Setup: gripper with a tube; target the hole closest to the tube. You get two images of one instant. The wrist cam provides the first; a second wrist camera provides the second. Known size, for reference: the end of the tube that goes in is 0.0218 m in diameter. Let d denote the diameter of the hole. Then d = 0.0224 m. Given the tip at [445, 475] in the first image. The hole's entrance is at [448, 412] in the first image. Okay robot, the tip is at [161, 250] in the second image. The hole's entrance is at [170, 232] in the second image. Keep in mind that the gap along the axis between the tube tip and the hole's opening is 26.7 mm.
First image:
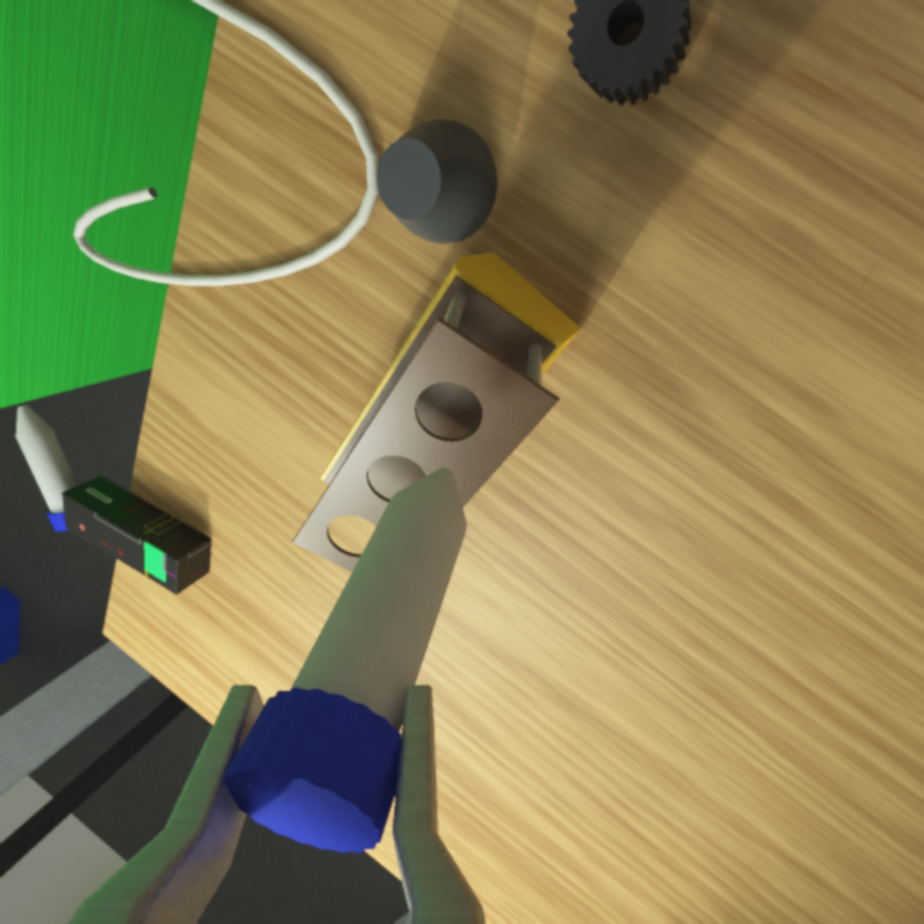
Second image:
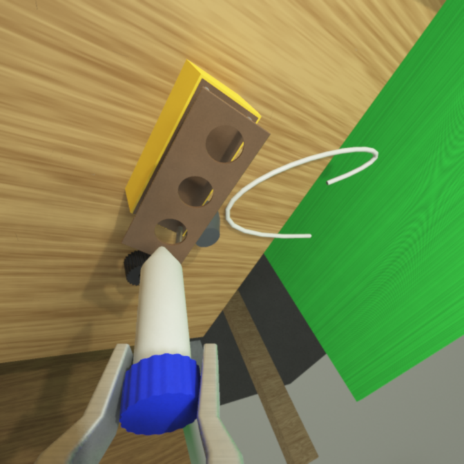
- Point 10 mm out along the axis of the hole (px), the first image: [444, 429]
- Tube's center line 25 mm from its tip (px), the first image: [421, 532]
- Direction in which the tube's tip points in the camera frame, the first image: [0.22, -0.59, 0.78]
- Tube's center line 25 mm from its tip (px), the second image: [161, 278]
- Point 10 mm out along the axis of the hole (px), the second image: [169, 241]
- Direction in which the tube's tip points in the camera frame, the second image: [-0.22, -0.55, 0.80]
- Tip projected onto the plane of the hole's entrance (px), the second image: [166, 226]
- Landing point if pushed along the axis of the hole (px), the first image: [456, 427]
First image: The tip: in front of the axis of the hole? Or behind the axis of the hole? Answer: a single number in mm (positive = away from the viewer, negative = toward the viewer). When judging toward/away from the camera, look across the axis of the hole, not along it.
+4.7
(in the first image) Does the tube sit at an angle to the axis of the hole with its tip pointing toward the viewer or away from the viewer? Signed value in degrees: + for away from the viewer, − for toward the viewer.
-2.1
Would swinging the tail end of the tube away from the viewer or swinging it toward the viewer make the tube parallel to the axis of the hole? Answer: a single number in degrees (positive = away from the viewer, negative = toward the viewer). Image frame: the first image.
-2.1
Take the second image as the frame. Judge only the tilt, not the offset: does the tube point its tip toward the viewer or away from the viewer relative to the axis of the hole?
Away
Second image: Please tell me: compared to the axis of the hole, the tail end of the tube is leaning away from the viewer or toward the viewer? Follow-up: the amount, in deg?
Toward, 2.4 degrees
